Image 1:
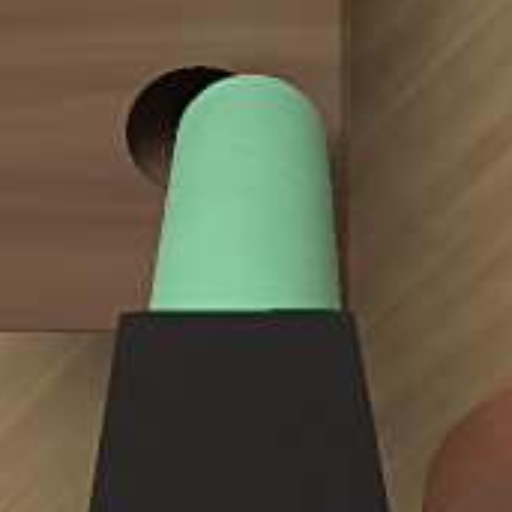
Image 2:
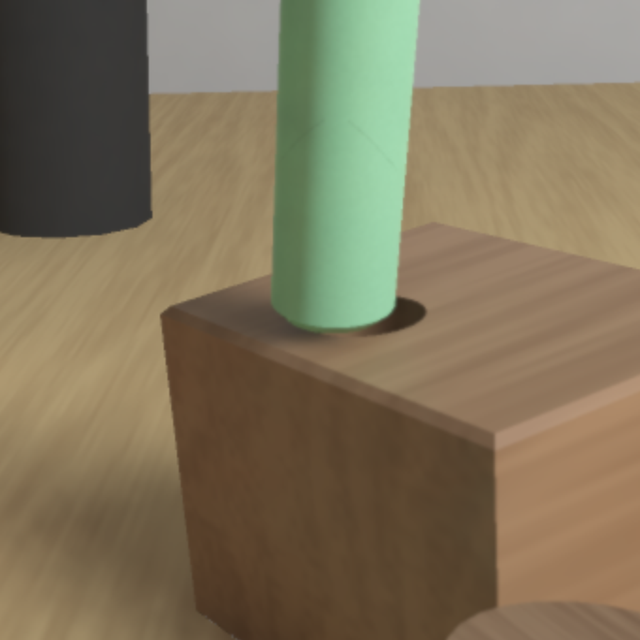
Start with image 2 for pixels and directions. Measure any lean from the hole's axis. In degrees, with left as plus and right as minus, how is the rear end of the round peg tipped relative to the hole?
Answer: -6°

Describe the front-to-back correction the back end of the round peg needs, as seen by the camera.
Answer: Leaning away from the camera

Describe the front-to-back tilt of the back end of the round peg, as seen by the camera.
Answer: Leaning toward the camera

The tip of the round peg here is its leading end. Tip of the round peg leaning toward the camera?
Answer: No

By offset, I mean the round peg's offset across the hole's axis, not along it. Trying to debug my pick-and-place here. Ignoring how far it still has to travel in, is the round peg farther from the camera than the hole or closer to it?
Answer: Closer

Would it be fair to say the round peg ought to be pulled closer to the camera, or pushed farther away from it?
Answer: pushed

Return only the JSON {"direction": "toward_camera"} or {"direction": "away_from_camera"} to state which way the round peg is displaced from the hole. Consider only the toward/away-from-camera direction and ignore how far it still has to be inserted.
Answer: {"direction": "toward_camera"}

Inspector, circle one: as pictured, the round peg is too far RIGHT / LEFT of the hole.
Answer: Left

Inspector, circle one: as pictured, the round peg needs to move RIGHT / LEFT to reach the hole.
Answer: Right
